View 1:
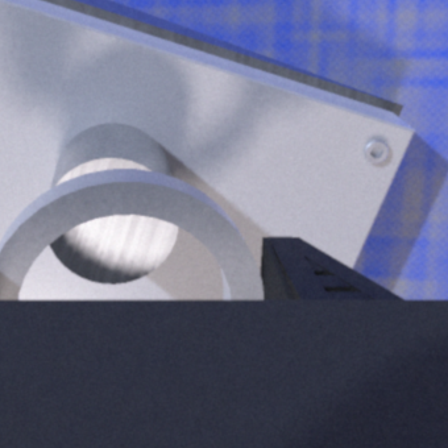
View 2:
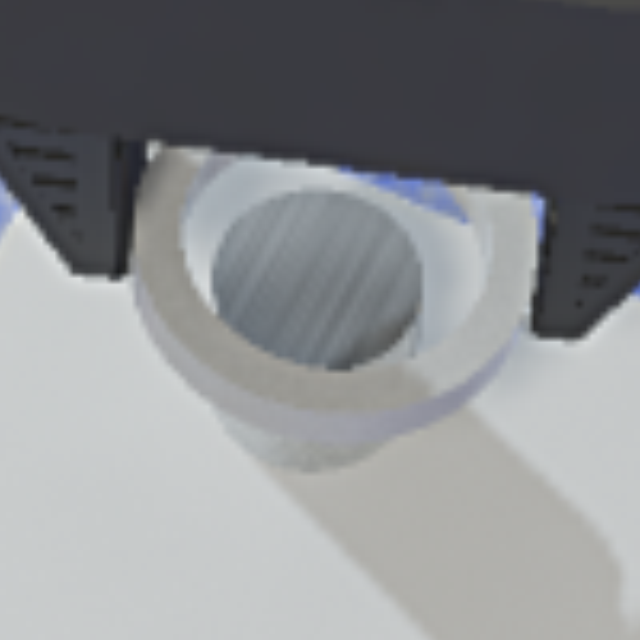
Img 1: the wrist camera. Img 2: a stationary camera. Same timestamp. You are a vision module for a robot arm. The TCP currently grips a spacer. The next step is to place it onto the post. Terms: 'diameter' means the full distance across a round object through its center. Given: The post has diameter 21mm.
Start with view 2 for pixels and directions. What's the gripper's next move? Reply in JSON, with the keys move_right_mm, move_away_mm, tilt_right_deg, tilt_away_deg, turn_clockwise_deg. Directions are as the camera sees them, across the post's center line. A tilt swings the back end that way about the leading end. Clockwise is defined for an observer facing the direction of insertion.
{"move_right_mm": -1.2, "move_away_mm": 6.2, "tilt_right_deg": -4, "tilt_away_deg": -1, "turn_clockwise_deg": 0}
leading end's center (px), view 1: (122, 297)
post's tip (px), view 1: (111, 223)
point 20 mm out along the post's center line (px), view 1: (109, 274)
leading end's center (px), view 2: (331, 267)
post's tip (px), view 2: (317, 280)
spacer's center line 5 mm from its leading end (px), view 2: (337, 242)
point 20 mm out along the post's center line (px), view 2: (324, 181)
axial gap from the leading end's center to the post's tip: 14.2 mm
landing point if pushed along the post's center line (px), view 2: (326, 336)
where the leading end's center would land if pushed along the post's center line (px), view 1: (122, 259)

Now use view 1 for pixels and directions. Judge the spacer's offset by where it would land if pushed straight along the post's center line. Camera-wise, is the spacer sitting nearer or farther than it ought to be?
farther

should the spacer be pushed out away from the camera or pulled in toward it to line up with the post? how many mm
pulled in toward the camera, 6.0 mm
